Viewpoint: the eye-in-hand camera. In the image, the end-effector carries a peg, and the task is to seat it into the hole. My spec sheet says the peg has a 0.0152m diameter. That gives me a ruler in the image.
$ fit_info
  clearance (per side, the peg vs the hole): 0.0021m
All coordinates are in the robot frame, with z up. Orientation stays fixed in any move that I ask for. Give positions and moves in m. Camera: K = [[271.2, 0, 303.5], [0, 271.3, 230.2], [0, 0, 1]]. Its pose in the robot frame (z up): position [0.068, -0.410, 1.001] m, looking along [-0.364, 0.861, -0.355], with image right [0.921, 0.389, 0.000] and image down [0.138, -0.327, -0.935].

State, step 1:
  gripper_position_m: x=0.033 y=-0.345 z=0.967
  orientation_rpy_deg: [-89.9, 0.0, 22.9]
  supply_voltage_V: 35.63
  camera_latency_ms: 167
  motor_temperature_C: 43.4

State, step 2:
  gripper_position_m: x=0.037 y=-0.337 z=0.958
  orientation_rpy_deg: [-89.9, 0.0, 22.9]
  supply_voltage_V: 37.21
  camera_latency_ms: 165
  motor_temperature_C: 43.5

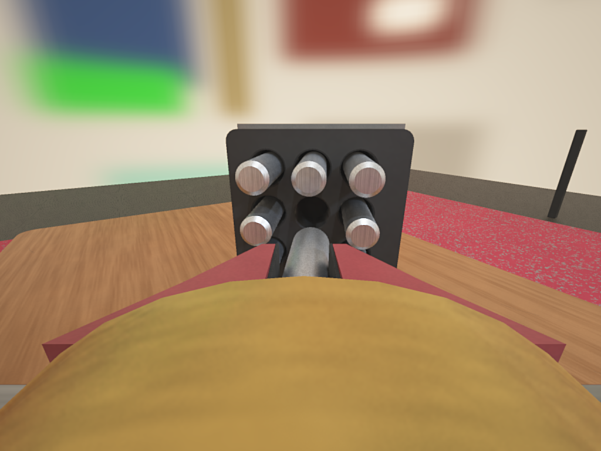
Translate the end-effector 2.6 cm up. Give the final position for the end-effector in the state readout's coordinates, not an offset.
x=0.037 y=-0.337 z=0.984
